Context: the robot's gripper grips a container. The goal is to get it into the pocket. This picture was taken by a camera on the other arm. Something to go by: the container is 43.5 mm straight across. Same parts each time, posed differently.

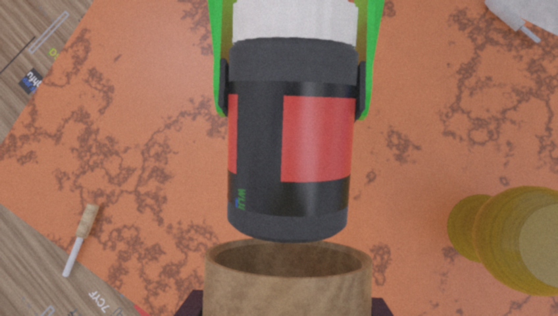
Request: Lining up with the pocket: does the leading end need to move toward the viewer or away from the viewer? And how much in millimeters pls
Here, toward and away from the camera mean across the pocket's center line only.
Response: 0 mm

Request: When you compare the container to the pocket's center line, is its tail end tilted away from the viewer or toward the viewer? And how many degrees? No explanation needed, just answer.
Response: 10° toward

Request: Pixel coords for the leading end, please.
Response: (286,222)

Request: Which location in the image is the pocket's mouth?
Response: (288,253)

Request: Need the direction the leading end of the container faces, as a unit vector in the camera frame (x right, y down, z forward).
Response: [-0.03, 0.99, 0.16]

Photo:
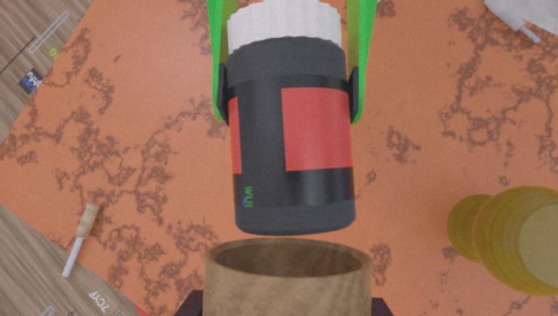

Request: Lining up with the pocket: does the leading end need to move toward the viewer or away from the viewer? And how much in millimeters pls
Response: 1 mm away

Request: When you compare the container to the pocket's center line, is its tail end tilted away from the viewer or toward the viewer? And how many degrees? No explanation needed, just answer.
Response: 0°

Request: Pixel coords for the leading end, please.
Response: (295,225)

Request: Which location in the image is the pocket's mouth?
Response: (288,253)

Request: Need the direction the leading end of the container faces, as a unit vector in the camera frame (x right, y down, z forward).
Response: [0.06, 1.00, -0.03]
